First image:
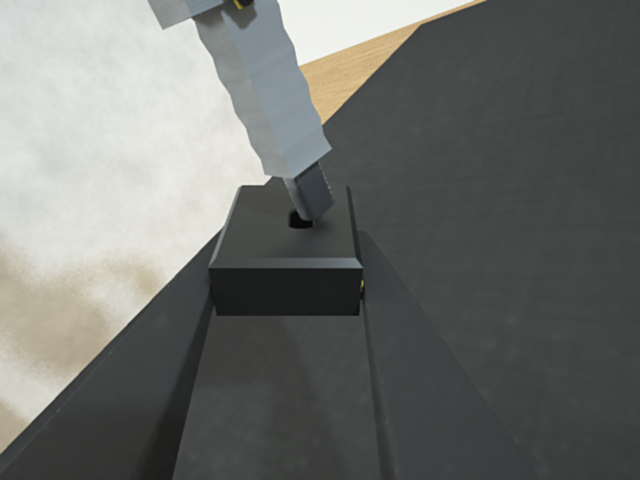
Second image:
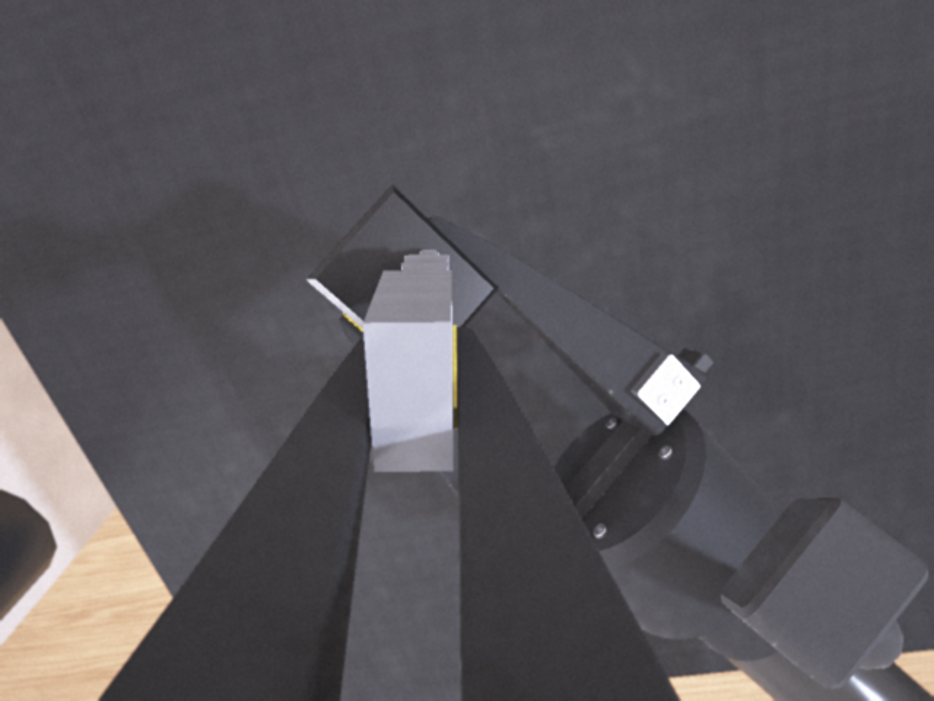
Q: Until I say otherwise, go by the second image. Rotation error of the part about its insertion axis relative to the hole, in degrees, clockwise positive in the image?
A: +45

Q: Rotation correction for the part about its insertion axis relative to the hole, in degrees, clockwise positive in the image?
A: -45

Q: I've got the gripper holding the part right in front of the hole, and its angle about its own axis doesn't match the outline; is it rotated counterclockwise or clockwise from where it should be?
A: It's rotated 45° clockwise from where it should be.

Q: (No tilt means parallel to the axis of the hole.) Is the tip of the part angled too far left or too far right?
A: Too far right

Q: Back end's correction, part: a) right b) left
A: a

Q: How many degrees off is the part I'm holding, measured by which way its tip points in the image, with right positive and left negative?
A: 13°

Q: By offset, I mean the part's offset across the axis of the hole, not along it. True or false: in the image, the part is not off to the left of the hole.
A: True

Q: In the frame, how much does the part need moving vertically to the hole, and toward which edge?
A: 3 mm, toward the bottom edge

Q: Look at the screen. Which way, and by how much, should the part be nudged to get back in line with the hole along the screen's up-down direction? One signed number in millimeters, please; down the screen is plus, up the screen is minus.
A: +3 mm

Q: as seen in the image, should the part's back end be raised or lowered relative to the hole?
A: it should be raised.

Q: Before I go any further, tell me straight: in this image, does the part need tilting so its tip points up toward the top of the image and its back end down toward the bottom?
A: No
